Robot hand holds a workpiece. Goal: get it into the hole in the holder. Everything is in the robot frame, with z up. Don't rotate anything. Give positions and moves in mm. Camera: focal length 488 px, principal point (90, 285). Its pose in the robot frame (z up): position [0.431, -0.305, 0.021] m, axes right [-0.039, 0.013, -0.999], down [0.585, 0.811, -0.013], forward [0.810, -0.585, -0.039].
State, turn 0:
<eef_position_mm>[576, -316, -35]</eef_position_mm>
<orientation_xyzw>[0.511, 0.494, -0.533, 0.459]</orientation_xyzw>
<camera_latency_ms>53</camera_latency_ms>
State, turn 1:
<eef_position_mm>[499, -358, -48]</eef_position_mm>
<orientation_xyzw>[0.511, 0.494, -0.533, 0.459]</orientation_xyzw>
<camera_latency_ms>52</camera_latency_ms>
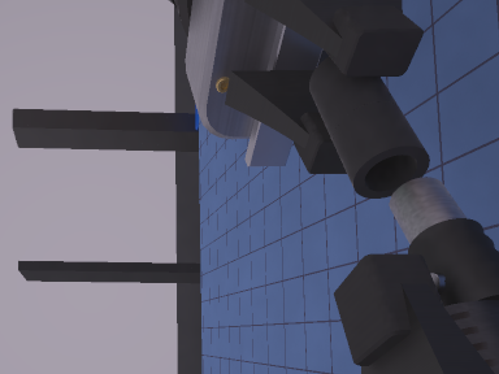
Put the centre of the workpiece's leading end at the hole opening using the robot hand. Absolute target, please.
[499, -365, -45]
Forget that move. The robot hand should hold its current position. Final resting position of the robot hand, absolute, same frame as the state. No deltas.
[499, -358, -48]
